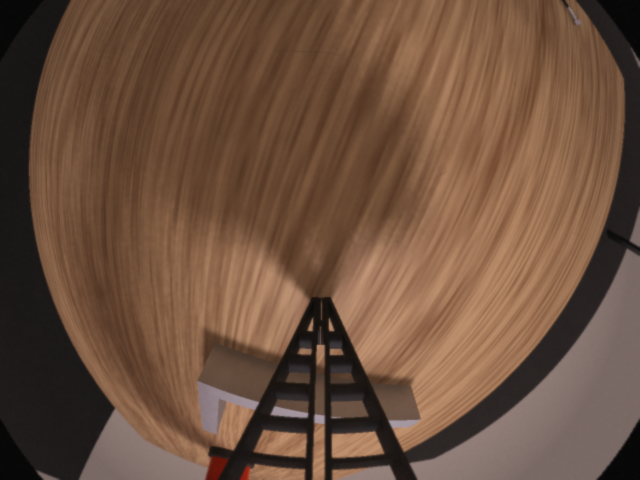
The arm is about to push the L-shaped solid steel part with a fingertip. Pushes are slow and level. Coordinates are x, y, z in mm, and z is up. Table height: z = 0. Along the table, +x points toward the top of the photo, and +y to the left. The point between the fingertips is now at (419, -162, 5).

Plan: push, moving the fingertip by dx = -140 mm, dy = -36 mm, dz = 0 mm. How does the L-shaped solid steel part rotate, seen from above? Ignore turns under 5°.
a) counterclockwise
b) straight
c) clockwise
c

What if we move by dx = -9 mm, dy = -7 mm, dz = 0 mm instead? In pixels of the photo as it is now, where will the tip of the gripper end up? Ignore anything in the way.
(334, 317)

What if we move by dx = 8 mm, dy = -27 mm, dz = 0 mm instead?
(375, 291)

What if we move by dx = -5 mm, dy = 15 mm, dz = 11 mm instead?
(291, 325)
